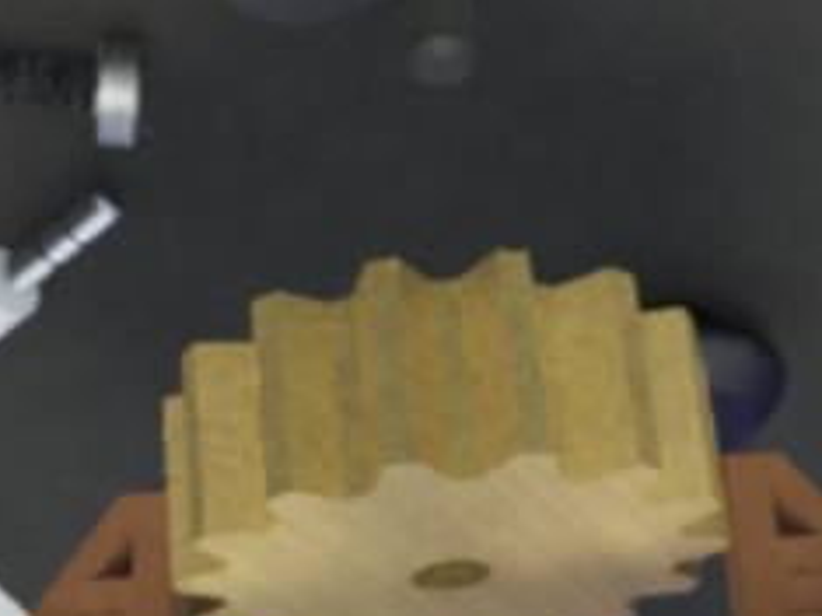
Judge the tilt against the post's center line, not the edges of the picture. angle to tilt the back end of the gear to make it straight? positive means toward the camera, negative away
+5°

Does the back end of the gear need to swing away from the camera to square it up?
No

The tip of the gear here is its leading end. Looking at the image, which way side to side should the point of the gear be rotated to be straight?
Right

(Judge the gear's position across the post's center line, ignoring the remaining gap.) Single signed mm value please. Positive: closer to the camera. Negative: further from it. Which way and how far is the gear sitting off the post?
1

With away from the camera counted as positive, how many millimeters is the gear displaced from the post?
-1 mm

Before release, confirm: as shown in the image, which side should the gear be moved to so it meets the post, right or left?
Right

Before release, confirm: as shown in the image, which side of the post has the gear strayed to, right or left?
Left

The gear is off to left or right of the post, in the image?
Left
